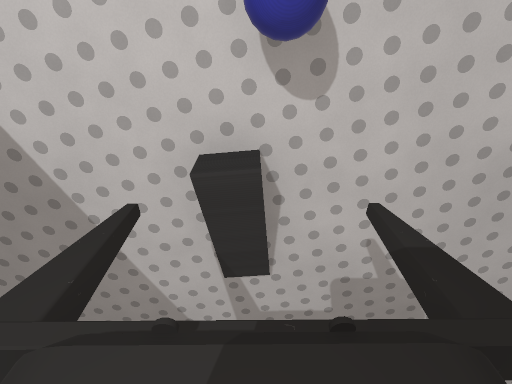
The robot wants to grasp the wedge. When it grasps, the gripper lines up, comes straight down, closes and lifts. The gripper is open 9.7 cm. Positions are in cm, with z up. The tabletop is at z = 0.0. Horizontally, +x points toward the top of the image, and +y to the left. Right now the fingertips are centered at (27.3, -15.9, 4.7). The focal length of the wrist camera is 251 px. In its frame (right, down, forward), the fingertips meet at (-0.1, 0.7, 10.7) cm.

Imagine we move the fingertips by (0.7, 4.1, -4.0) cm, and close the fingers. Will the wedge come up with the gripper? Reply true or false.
false
